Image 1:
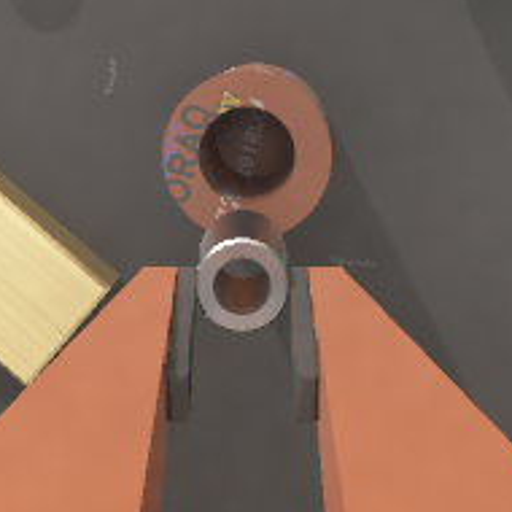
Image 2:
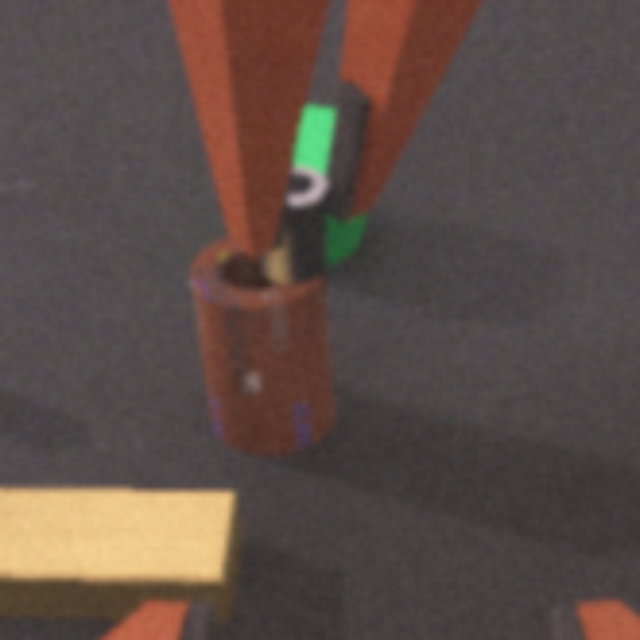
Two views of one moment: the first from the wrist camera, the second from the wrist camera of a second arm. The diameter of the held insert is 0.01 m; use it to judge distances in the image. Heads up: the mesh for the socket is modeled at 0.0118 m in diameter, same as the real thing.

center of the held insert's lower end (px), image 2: x=293, y=264
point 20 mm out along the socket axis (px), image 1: x=236, y=174
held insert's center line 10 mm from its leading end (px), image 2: x=293, y=208
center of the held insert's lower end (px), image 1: x=243, y=252
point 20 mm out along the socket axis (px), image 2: x=246, y=157
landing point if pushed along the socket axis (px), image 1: x=246, y=242
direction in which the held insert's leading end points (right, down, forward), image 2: [-0.04, 0.80, 0.60]
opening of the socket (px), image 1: x=246, y=155
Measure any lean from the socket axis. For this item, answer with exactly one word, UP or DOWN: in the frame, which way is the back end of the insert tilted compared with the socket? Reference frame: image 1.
DOWN
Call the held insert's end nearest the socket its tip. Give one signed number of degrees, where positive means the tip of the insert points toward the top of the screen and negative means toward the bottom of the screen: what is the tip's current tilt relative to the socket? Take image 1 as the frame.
4
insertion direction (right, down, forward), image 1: [0.05, 0.02, 1.00]
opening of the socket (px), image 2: x=257, y=268
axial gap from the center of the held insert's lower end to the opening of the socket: 6.4 mm
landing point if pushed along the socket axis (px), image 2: x=296, y=299
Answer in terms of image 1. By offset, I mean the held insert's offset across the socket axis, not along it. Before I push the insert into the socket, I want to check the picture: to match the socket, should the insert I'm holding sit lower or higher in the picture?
higher
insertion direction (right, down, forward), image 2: [0.04, 0.81, 0.58]
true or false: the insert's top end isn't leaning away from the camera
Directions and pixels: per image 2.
true
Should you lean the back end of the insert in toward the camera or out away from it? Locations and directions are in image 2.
away
